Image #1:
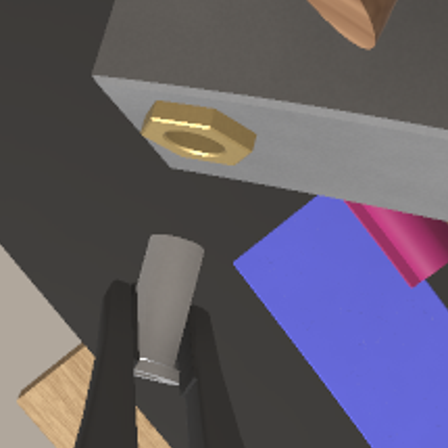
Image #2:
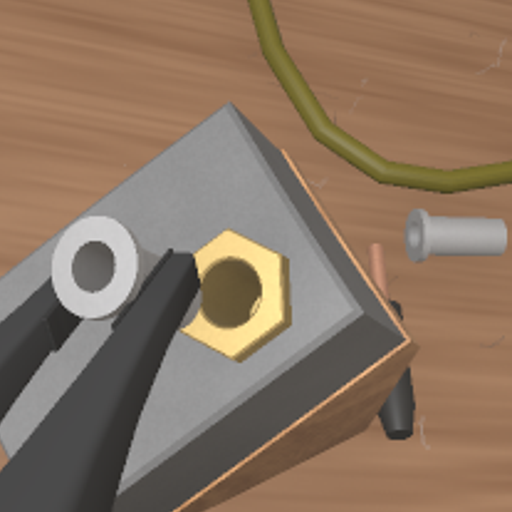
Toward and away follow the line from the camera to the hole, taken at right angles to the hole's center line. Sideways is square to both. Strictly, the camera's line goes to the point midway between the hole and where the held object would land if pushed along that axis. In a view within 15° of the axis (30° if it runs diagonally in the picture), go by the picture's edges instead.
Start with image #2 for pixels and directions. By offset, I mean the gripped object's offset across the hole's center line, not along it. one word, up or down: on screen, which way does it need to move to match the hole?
up
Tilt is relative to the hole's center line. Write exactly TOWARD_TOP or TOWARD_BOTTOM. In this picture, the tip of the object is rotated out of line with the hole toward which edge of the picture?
TOWARD_TOP
